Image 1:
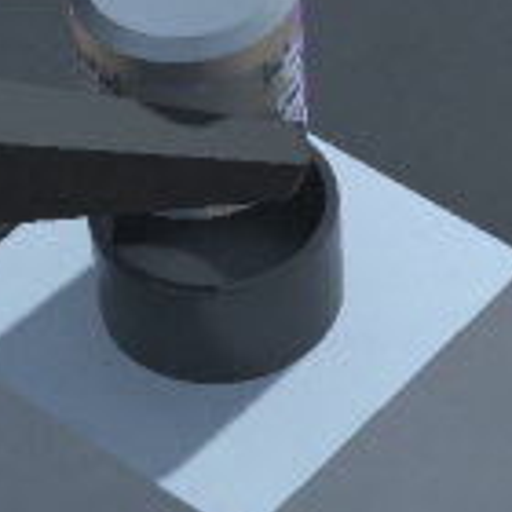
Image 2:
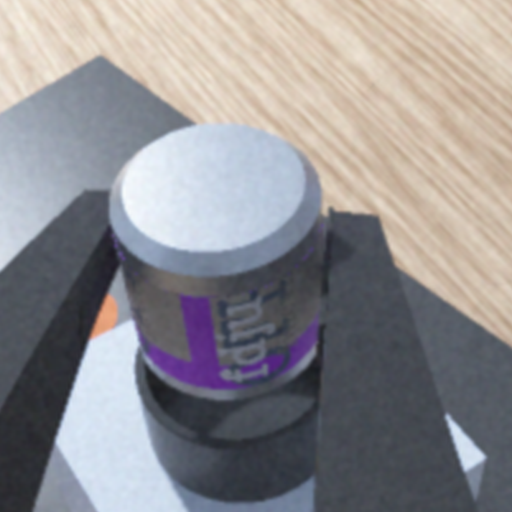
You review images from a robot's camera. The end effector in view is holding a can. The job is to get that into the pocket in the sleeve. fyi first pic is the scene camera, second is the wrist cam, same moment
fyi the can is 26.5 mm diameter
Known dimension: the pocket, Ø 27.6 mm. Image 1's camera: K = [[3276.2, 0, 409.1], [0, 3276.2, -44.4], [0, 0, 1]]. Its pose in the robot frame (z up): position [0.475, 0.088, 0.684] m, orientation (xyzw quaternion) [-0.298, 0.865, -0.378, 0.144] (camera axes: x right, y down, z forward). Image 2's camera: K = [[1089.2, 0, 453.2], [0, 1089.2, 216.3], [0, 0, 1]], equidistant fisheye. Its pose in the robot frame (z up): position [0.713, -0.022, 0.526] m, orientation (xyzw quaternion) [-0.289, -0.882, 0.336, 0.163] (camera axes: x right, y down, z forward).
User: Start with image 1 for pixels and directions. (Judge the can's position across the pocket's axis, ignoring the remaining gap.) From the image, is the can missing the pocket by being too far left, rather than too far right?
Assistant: Yes
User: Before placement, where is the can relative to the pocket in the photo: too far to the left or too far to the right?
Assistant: It's too far to the left.
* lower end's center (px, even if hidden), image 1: (197, 151)
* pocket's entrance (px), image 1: (213, 200)
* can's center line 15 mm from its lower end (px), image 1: (189, 58)
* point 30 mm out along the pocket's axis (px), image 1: (196, 21)
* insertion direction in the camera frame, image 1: [0.02, 0.74, 0.67]
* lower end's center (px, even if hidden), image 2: (231, 330)
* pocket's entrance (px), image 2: (236, 359)
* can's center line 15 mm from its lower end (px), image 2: (222, 259)
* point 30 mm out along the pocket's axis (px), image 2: (222, 221)
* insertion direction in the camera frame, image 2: [-0.09, 0.69, 0.72]
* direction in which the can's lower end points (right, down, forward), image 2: [-0.07, 0.70, 0.71]
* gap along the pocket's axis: 9.0 mm
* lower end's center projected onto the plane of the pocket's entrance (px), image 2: (235, 367)
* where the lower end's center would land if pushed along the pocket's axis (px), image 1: (202, 202)
